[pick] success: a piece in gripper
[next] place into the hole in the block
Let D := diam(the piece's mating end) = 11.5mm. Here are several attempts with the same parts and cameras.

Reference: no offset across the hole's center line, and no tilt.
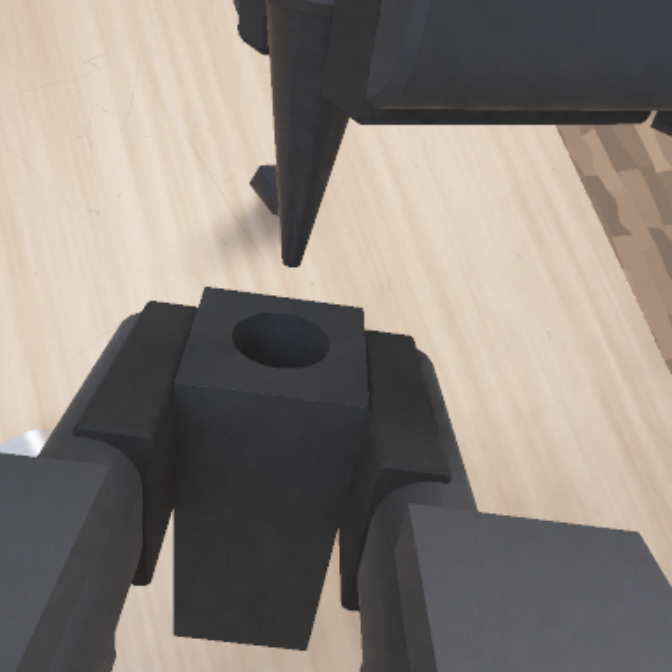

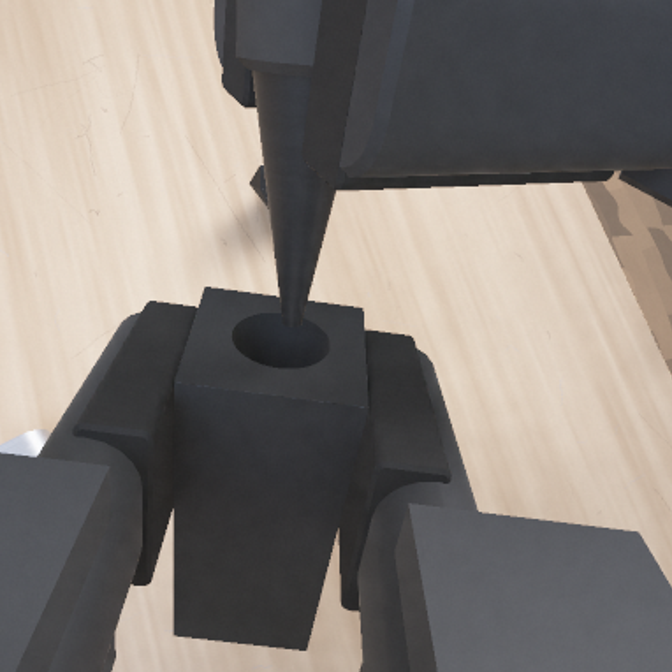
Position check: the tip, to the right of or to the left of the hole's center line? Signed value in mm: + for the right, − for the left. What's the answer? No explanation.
1.1
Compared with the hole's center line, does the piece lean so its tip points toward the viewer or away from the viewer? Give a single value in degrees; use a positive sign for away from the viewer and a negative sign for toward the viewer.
-8
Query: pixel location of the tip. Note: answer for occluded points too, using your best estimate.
(292, 323)
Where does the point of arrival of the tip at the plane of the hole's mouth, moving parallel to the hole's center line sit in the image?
(286, 362)

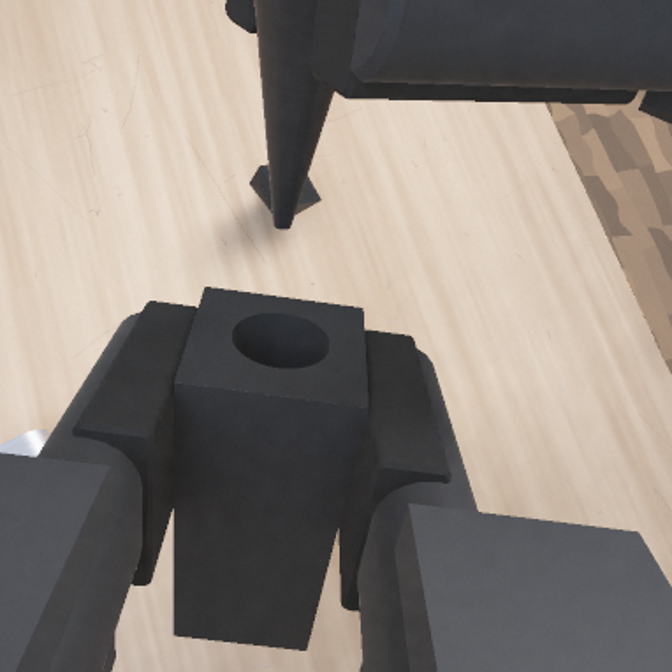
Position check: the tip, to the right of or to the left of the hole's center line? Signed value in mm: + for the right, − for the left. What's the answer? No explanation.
-1.7
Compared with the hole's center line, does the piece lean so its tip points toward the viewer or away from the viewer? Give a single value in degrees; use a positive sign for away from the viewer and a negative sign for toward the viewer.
7
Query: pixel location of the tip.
(282, 225)
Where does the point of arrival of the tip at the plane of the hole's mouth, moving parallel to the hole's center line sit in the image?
(272, 313)

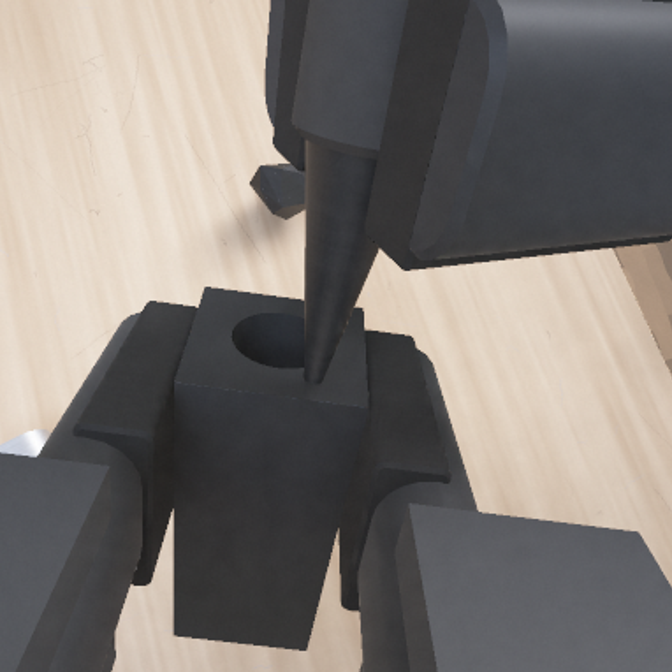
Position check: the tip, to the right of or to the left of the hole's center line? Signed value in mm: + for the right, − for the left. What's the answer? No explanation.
4.8
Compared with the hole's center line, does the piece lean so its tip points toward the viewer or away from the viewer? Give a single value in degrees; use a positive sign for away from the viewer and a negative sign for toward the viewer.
-7
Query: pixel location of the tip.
(313, 379)
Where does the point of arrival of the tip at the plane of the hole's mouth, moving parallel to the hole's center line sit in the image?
(311, 386)

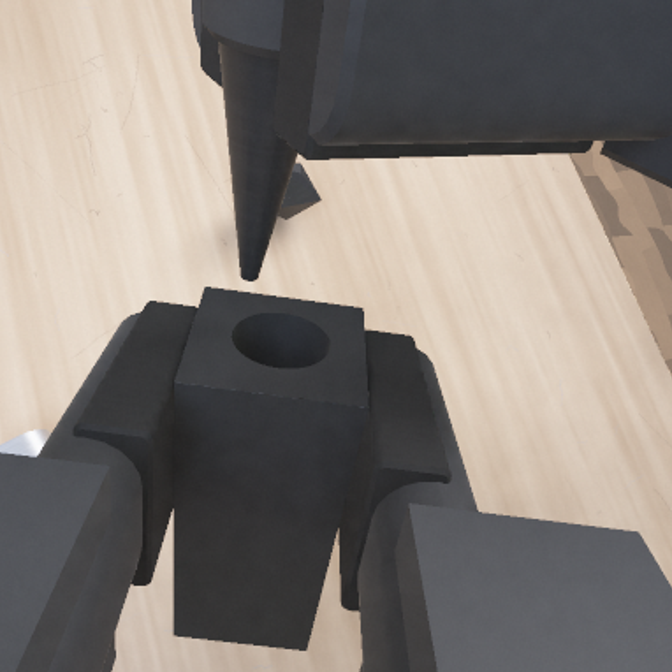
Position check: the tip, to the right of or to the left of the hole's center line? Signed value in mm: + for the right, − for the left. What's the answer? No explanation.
-5.1
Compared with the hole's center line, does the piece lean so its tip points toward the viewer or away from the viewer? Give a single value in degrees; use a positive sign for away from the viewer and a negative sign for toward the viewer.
3
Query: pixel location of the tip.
(249, 276)
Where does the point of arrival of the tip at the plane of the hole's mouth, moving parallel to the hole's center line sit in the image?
(245, 324)

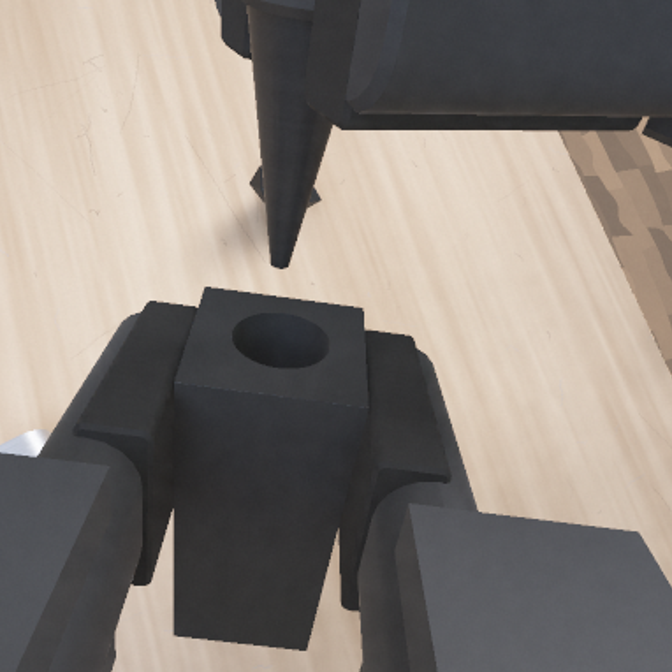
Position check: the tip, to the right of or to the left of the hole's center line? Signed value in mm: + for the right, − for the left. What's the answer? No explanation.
-1.4
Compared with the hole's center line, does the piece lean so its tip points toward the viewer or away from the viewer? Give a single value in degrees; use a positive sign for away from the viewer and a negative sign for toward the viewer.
2
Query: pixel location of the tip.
(279, 264)
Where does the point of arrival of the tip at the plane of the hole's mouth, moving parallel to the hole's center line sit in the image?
(270, 340)

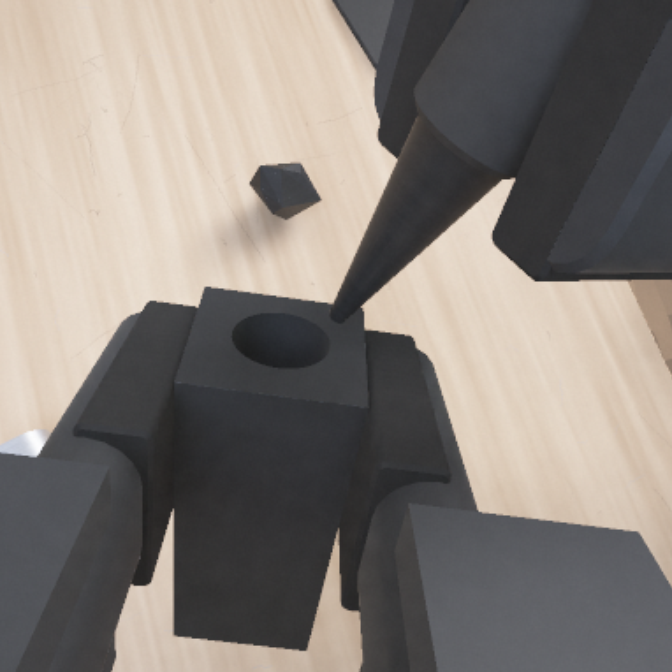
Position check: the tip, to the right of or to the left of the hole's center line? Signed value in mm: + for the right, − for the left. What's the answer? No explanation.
6.8
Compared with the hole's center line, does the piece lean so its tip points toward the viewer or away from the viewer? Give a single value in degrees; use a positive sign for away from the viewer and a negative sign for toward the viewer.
7
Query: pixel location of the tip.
(336, 317)
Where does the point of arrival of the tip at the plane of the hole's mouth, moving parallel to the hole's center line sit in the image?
(331, 341)

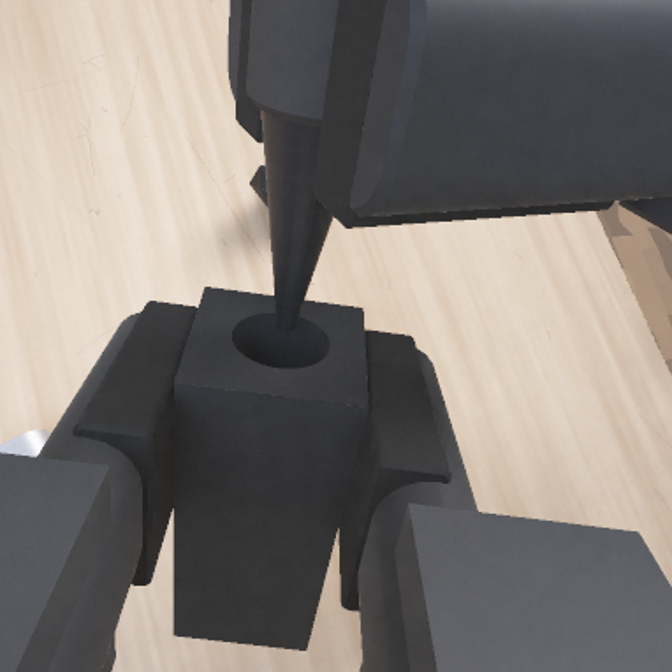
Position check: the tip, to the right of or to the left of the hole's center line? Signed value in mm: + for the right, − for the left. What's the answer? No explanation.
0.3
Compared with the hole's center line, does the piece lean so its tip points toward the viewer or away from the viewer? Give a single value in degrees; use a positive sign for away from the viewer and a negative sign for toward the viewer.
0
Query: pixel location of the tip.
(285, 327)
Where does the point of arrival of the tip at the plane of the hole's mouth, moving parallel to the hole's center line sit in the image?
(283, 339)
